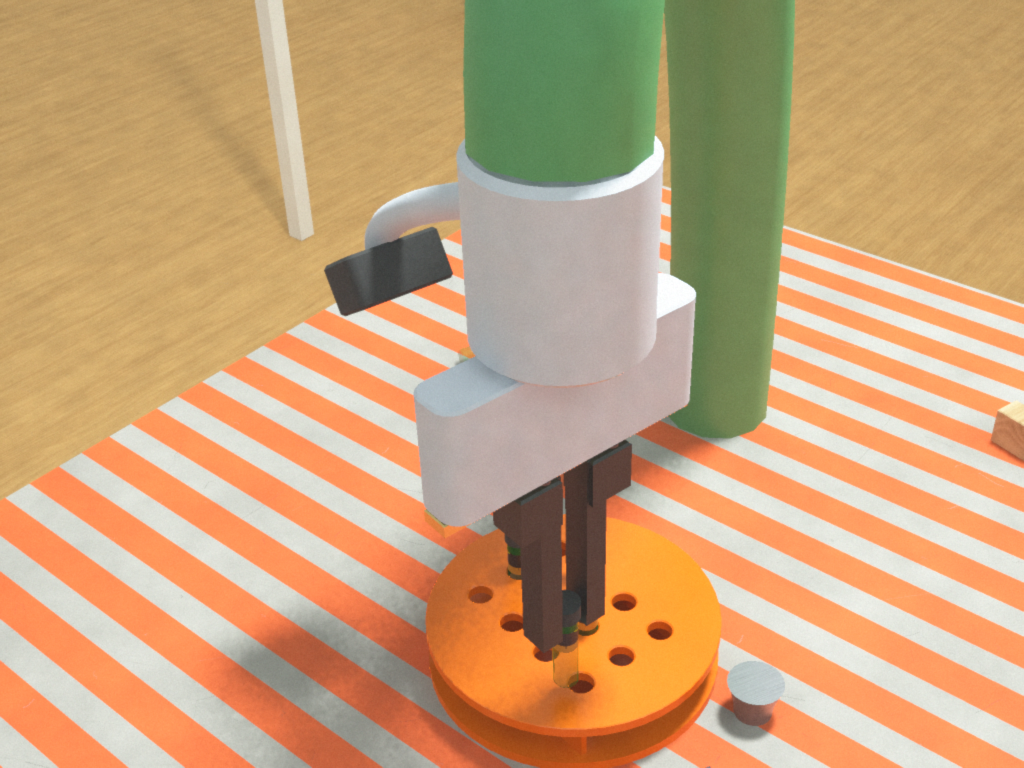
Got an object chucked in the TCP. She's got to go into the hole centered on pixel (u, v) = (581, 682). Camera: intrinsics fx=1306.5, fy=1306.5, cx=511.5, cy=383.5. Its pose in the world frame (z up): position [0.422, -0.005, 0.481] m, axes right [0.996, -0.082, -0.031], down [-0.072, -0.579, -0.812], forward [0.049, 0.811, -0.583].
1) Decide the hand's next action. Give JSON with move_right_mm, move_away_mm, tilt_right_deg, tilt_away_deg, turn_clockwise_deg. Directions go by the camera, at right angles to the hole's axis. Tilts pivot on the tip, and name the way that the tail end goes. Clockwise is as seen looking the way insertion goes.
{"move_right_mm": 6.8, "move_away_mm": 5.5, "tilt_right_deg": 0, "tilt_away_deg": 5, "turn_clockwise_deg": 0}

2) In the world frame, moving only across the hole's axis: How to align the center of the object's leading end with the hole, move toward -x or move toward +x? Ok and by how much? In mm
7.4 mm +x

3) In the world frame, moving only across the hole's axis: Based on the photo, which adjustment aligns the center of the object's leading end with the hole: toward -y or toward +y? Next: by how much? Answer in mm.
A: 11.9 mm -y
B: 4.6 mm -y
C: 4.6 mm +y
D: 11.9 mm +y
C

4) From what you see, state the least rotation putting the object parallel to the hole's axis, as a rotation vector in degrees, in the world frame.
[-5, 1, 0]

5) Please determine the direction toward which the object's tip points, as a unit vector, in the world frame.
[0.01, 0.09, -1.00]
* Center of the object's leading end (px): (565, 678)
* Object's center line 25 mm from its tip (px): (565, 643)
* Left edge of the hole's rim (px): (567, 682)
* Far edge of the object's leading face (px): (565, 669)
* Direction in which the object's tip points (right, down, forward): [0.04, 0.76, 0.65]
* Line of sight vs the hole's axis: 41°
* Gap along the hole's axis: 8.5 mm
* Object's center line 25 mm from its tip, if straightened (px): (565, 639)
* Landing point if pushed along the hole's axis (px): (566, 691)
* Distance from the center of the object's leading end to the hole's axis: 8.7 mm
